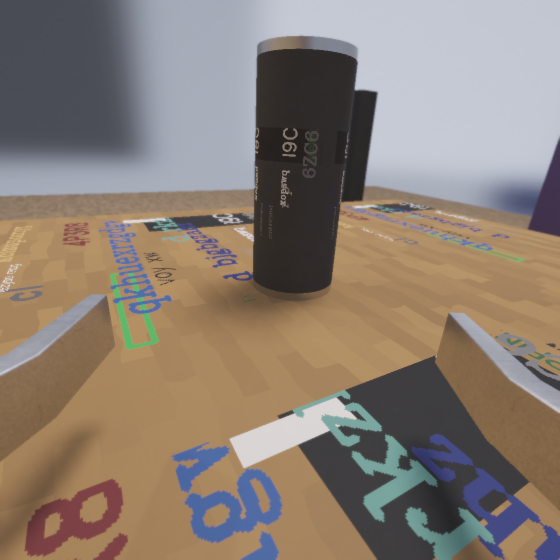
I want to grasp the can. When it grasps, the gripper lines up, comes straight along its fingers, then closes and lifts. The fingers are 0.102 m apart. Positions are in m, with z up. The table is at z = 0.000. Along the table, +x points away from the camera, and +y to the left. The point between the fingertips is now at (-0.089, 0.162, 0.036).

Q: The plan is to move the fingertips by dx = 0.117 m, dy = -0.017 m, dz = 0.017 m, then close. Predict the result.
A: It's held firmly, and lifts cleanly.

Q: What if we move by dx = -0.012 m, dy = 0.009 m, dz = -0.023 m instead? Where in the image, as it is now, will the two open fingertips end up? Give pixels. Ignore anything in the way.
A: (73, 406) and (410, 423)

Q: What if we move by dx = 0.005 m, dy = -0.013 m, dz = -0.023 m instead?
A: (166, 373) and (457, 388)

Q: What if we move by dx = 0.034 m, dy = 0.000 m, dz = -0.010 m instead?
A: (153, 300) and (399, 312)

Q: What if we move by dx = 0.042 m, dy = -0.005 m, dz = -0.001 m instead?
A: (170, 275) and (409, 287)
